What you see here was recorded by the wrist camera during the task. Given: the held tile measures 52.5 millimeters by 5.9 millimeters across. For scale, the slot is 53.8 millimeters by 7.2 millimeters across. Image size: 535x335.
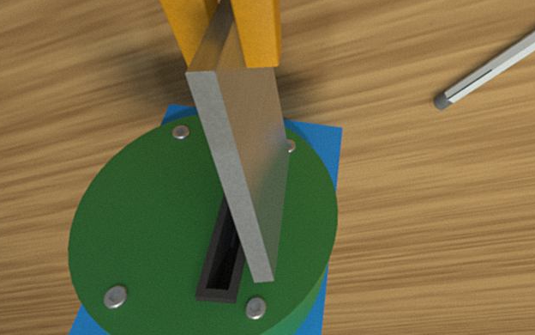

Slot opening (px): x=237, y=210
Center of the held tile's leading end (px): x=274, y=210
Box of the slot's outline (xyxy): [205, 146, 262, 290]
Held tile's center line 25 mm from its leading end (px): x=262, y=160
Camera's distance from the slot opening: 17.8 cm
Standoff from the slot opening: 7.6 mm
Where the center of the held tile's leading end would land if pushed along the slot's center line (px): x=274, y=219
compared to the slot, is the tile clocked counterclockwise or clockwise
counterclockwise
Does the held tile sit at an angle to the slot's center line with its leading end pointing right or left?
Right
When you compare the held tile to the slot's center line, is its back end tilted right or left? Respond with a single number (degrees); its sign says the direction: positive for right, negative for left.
-9
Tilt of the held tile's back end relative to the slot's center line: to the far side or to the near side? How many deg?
14° to the far side
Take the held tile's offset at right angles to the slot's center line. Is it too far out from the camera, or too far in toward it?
Too far in toward the camera, 4.9 mm.
